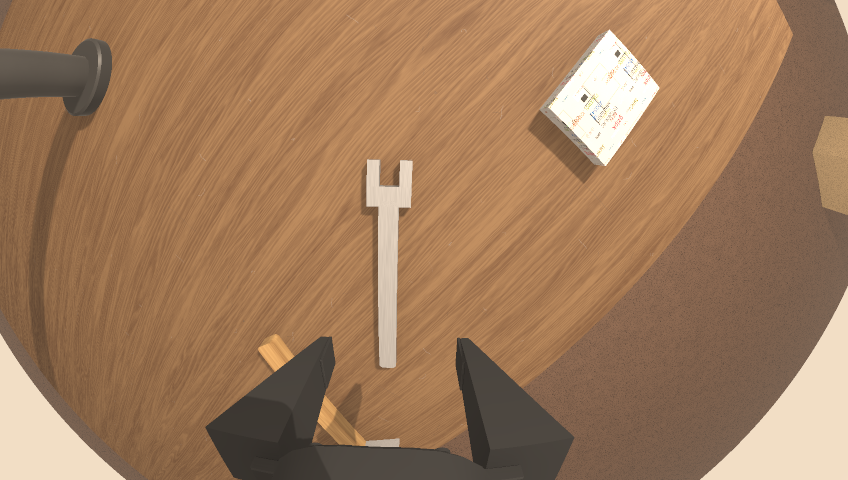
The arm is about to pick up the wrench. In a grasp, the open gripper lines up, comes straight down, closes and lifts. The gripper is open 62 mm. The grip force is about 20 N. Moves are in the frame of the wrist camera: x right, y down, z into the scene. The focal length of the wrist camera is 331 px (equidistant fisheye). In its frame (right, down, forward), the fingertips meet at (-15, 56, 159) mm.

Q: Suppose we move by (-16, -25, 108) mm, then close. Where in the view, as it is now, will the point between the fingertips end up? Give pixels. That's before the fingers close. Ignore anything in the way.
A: (386, 278)

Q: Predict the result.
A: The fingers miss it, and close on air.
